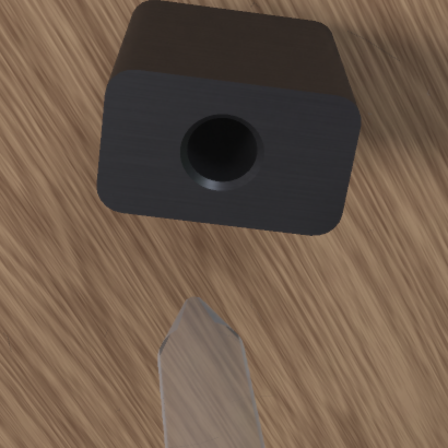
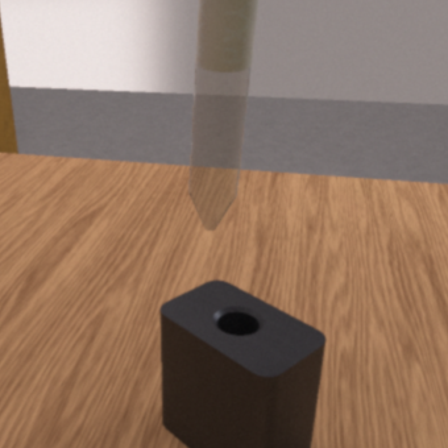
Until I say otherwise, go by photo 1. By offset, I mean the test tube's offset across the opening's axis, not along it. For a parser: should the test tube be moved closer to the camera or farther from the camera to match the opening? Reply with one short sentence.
It should be moved closer to the camera.
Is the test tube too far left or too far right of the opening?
left
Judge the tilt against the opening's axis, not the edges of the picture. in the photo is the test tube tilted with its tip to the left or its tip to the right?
left
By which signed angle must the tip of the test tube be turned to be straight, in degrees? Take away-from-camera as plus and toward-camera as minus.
+5.4°
